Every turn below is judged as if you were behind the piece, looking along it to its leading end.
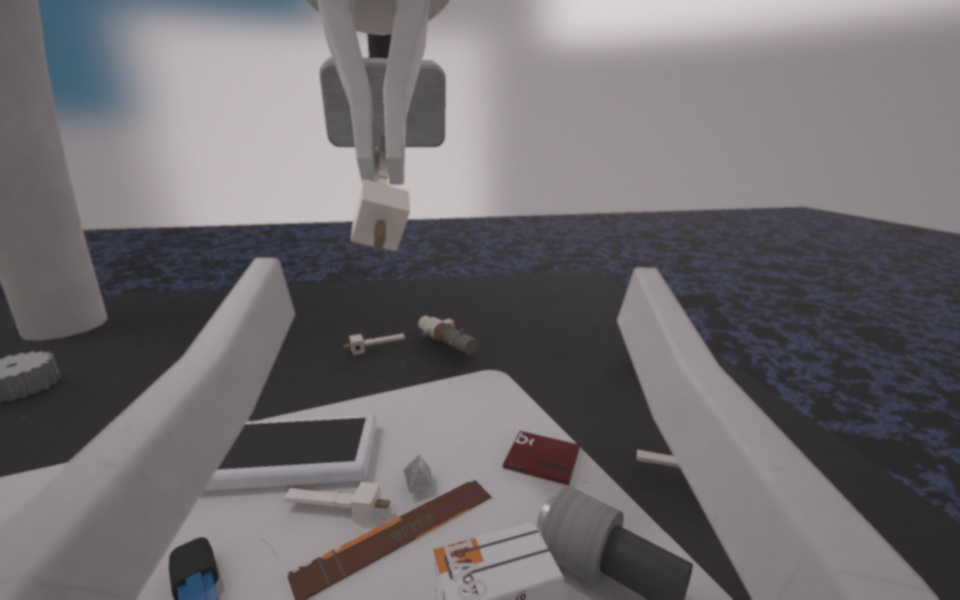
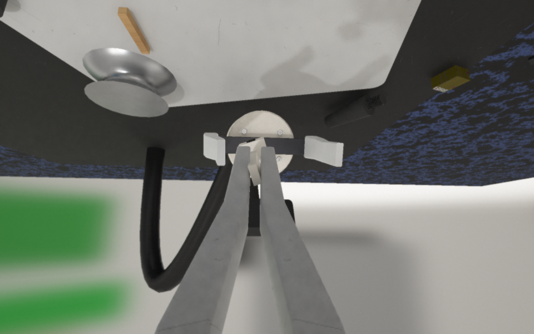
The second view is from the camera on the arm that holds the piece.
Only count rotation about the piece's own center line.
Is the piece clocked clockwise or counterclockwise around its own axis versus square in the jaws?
counterclockwise
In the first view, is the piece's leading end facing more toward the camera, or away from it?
toward
